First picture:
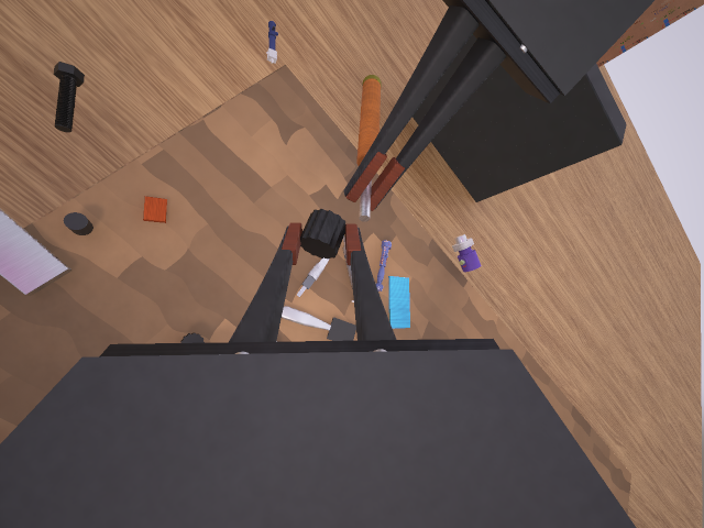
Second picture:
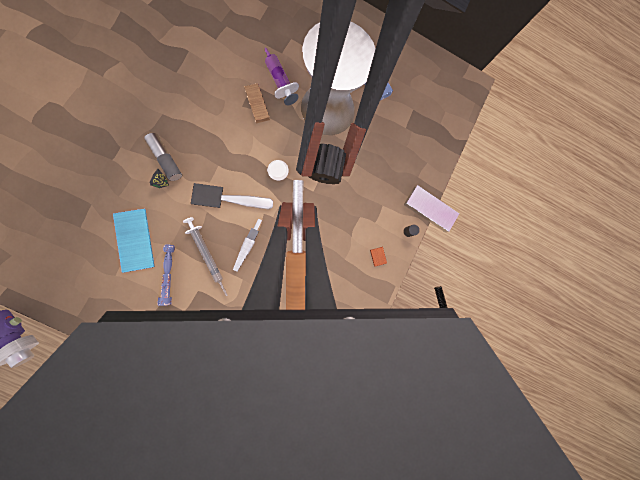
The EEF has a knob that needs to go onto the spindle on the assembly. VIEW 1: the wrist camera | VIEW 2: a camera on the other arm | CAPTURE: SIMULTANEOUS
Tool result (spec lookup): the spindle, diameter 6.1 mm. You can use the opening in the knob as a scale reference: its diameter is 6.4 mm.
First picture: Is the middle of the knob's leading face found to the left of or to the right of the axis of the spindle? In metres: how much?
0.0195 m left
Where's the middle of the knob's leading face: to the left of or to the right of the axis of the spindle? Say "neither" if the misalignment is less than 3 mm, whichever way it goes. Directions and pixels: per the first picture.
left
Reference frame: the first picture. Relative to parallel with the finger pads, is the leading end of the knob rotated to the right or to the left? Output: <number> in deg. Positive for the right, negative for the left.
19
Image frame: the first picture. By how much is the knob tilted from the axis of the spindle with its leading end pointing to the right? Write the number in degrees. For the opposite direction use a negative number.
14
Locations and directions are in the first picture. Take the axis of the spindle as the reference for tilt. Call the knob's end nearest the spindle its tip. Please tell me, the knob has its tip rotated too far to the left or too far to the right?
Too far to the right.
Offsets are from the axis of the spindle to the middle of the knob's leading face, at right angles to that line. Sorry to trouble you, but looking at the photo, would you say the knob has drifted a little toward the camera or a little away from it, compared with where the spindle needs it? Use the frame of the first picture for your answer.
away
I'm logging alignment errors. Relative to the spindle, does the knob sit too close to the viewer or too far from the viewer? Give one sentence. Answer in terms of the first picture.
It sits too far from the viewer.
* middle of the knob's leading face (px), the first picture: (328, 221)
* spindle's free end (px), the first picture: (364, 218)
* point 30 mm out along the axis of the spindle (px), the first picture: (361, 266)
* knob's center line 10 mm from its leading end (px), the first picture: (322, 236)
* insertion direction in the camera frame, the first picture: [0.05, -0.90, 0.44]
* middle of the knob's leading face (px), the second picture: (323, 179)
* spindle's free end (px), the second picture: (298, 180)
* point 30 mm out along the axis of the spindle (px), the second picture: (298, 126)
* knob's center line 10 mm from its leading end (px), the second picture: (327, 163)
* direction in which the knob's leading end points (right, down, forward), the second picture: [-0.19, 0.98, -0.04]
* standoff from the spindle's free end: 0.0027 m
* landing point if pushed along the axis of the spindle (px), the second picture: (323, 183)
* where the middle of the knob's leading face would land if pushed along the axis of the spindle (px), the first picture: (329, 217)
